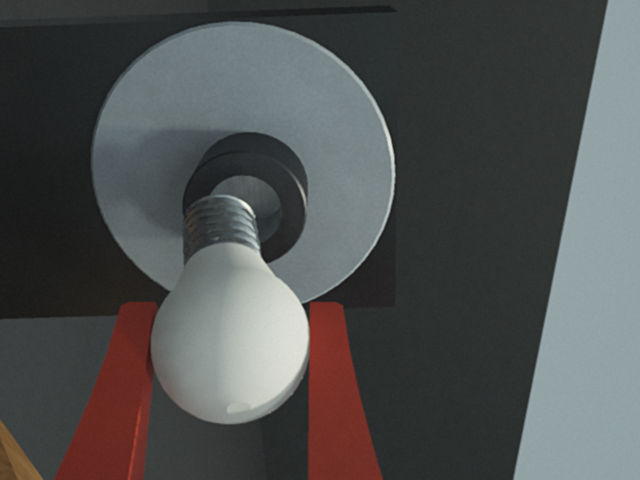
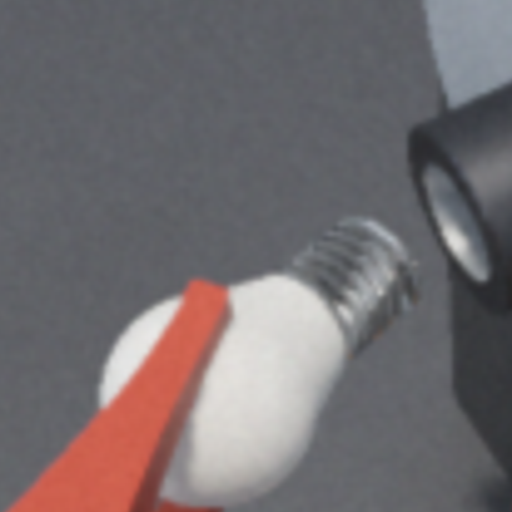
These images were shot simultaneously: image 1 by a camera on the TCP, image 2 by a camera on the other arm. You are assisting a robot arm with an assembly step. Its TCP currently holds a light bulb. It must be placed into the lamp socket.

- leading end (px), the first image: [218, 220]
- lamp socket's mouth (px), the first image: [244, 211]
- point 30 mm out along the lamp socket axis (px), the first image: [225, 277]
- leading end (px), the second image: [380, 261]
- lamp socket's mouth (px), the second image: [456, 222]
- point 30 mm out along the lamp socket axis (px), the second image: [233, 329]
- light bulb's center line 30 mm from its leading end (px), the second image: [207, 402]
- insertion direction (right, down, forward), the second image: [0.88, -0.42, 0.24]
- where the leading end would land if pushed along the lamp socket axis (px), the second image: [449, 228]
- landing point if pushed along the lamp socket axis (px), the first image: [225, 203]
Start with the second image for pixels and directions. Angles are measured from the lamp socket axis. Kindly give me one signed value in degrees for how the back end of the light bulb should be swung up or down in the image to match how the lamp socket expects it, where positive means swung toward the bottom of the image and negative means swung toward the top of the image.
-12°
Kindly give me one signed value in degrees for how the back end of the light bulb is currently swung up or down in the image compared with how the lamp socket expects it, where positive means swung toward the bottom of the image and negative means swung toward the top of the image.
+12°
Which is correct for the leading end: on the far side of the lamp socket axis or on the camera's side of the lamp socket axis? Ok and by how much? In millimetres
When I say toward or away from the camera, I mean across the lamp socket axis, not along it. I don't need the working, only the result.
far side, 4 mm
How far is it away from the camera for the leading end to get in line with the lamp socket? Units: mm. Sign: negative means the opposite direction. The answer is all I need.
-4
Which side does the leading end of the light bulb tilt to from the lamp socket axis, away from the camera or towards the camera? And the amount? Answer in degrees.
away, 19°
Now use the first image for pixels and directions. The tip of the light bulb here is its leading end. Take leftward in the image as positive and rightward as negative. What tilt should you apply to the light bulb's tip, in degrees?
-16°
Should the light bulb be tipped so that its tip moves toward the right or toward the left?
Its tip should move toward the right.
